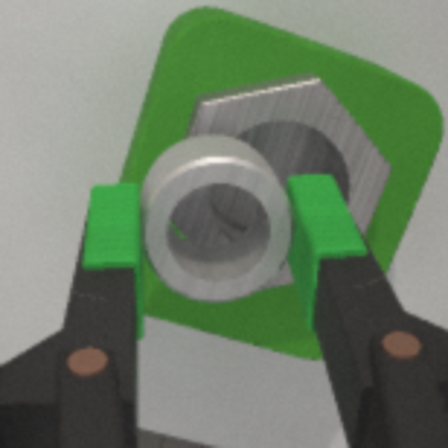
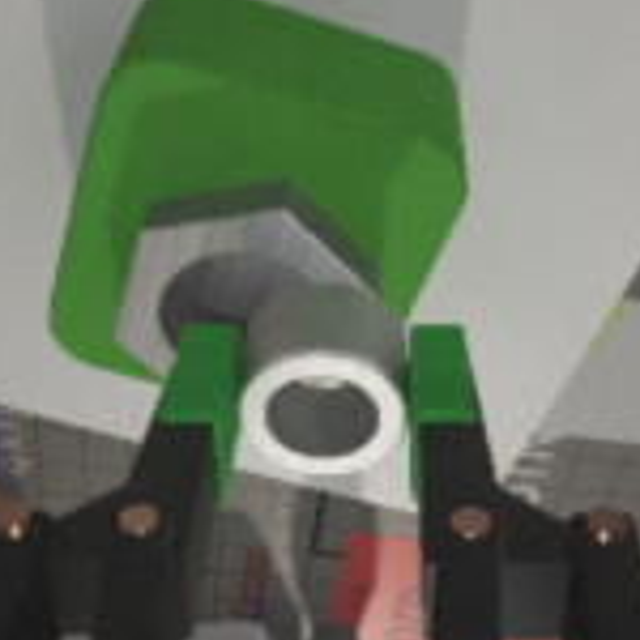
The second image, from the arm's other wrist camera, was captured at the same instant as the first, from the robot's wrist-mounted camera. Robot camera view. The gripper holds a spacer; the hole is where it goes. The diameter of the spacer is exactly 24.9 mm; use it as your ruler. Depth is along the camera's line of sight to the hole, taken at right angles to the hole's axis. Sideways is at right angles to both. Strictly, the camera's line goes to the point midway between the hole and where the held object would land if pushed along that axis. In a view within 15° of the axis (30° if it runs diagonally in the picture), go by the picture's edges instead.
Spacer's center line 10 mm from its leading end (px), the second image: (323, 392)
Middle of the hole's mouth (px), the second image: (242, 321)
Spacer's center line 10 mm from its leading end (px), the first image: (215, 222)
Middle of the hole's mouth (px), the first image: (280, 191)
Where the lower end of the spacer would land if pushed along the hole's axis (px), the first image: (208, 193)
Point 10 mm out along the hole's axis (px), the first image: (289, 208)
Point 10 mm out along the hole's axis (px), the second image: (235, 363)
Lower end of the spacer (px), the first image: (210, 202)
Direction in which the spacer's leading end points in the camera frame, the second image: [0.00, -0.65, 0.76]
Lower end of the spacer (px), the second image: (326, 347)
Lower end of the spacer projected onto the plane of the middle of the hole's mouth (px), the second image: (328, 322)
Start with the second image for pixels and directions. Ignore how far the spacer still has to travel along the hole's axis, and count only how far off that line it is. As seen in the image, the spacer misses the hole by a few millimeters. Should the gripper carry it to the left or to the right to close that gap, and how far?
To the left, 13.4 mm
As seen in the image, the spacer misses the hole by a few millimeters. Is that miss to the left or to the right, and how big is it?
To the right, 13.4 mm
